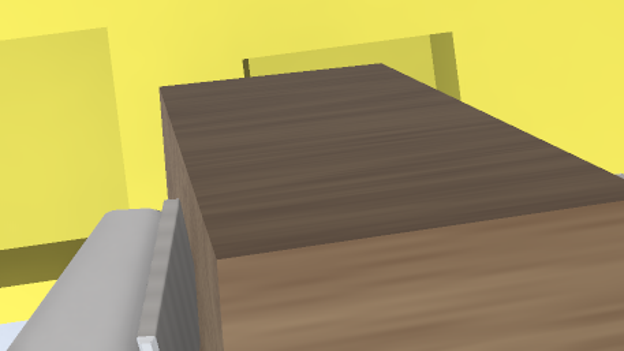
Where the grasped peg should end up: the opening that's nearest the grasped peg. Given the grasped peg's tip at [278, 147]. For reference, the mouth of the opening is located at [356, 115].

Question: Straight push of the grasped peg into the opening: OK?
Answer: No. Tilt the grasped peg's tail end 9° left and 3° toward the top of the picture, pivoting on its tip. Turn it 3° counterclockwise, as seen from its tail end. Move the grasped peg 12.4 mm right and 3.3 mm toward the top of the picture. Then slide it straight in.
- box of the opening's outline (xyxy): [242, 31, 469, 199]
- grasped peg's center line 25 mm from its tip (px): [311, 189]
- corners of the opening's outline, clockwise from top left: [242, 59], [452, 31], [469, 170], [259, 199]
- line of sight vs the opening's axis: 9°
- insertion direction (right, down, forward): [-0.07, 0.02, 1.00]
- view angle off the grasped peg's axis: 15°
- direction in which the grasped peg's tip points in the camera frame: [-0.23, -0.02, 0.97]
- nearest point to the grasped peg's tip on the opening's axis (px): [362, 124]
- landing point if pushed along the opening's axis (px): [278, 136]
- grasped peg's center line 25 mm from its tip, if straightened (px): [278, 181]
